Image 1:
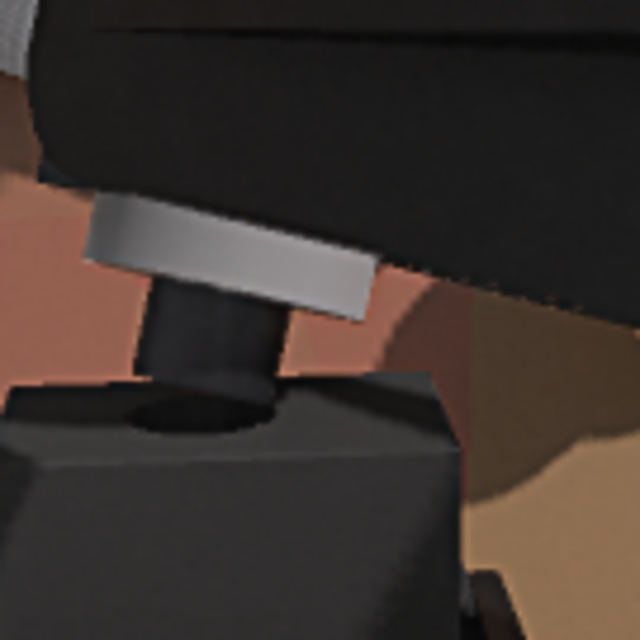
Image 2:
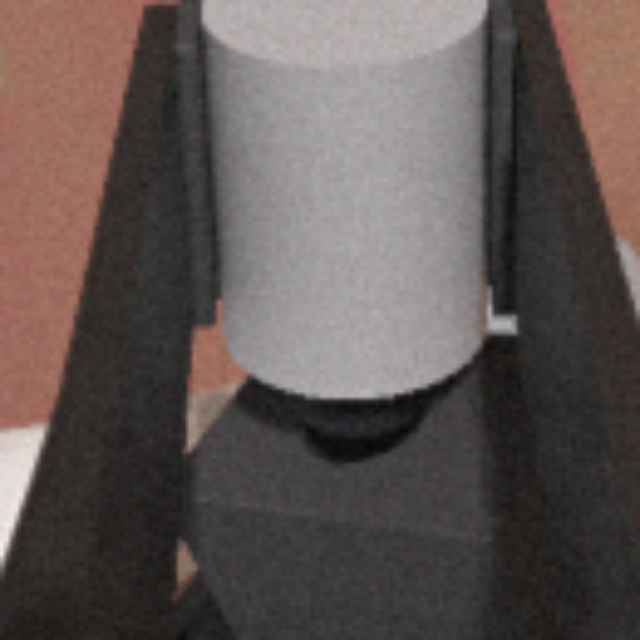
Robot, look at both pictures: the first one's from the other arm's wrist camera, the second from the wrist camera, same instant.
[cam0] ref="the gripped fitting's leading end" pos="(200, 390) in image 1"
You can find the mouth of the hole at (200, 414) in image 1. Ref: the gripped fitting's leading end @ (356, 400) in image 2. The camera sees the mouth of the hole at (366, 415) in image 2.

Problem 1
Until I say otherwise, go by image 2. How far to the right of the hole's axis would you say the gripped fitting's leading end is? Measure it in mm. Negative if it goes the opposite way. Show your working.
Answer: Tip at (356, 400), hole at (366, 415)
Gap along the axis ≈ 1.8 mm
Pushed straight in, it lands at (365, 418)
Its miss has a component of 2.3 px to the left
Scale that way ≈ 13.12 px/mm
Offset = 2.3 / 13.12 = 0.2 mm
So: -0.2
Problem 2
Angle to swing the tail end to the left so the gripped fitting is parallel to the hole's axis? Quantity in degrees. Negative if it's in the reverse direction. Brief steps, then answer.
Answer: Tip at (356, 400)
30 mm back along its center line: (345, 42)
If it were straight, that would be at (201, 79)
The difference has a component of 145.4 px to the right
At about 14.47 px/mm, that's 145.4 / 14.47 = 10.0 mm
Its tail end leans asin(10.0 / 30) = 19° that way, so its tip points to the left
So: 19
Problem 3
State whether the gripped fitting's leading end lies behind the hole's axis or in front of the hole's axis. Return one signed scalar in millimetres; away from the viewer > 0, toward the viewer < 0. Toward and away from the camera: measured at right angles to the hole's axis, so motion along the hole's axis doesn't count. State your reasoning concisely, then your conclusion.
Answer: Image 2: tip at (356, 400), hole at (366, 415)
Image 1: tip at (200, 390), hole at (200, 414)
Let g be the gap along the axis, d the offset away from image 2's camera, and s the offset to the right in image 2
s ≈ -0.2 mm
In image 2 it looks 1.3 mm out along the axis: 0.81 g + 0.58 d = 1.3
In image 1 it looks 0.1 mm across the axis (right is positive): -0.72 d + 0.69 s = 0.1
Solving: g = 1.8 mm, d = -0.3 mm
So: -0.3
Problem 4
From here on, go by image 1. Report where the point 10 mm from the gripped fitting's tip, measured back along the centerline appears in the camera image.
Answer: (232, 245)
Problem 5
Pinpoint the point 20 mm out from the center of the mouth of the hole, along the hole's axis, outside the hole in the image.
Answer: (188, 118)
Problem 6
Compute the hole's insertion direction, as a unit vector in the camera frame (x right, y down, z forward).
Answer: [0.03, 0.92, 0.39]
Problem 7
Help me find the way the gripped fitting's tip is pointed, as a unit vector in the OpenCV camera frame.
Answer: [-0.22, 0.96, 0.17]
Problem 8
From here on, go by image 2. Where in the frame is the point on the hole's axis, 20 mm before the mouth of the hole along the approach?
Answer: (267, 210)
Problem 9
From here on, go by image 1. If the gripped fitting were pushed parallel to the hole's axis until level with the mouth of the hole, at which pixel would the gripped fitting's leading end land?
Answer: (202, 416)
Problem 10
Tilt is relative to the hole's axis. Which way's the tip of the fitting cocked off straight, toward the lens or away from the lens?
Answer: Toward
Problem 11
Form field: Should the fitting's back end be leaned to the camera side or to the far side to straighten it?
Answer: The back end should be leaned 13° to the camera side.
